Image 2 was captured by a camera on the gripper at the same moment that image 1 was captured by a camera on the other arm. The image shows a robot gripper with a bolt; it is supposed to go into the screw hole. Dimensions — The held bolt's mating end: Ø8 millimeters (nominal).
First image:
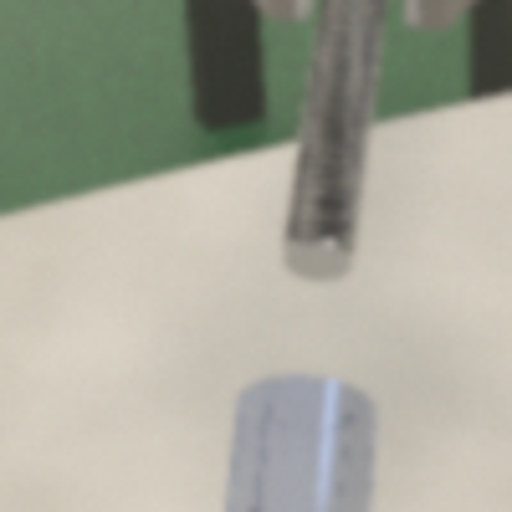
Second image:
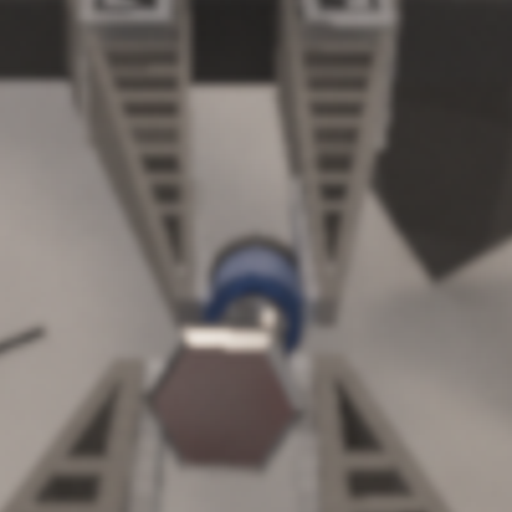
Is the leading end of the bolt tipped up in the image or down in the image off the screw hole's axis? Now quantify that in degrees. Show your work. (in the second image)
Leading end at (254, 326)
50 mm back along its center line: (224, 404)
If it were straight, that would be at (247, 414)
The difference has a component of 9.8 px up in the image
At about 11.16 px/mm, that's 9.8 / 11.16 = 0.9 mm
Its rear end leans asin(0.9 / 50) = 1° that way, so its leading end points down in the image
=> Down, 1°
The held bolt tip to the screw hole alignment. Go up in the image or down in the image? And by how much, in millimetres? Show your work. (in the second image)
Leading end at (254, 326), screw hole at (253, 323)
Gap along the axis ≈ 16.1 mm
Pushed straight in, it lands at (255, 308)
Its miss has a component of 15.0 px up in the image
Scale that way ≈ 7.25 px/mm
Offset = 15.0 / 7.25 = 2.1 mm
=> Down, 2.1 mm
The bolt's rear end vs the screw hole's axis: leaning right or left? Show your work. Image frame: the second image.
Leading end at (254, 326)
50 mm back along its center line: (224, 404)
If it were straight, that would be at (247, 414)
The difference has a component of 22.7 px left
At about 11.47 px/mm, that's 22.7 / 11.47 = 2.0 mm
Its rear end leans asin(2.0 / 50) = 2° that way, so its leading end points right
=> Left
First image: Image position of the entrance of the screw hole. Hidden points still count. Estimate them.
(307, 408)
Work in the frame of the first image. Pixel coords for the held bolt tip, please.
(317, 263)
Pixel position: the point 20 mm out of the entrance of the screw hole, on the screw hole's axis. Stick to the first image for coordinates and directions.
(322, 244)
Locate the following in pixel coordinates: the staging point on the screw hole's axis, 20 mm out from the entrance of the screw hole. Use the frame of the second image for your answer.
(251, 348)
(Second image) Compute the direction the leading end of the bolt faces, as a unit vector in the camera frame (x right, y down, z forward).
[0.03, -0.03, 1.00]
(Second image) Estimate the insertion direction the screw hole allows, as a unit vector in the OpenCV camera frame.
[0.00, -0.05, 1.00]
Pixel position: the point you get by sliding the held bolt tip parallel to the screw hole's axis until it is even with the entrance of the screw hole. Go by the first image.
(304, 398)
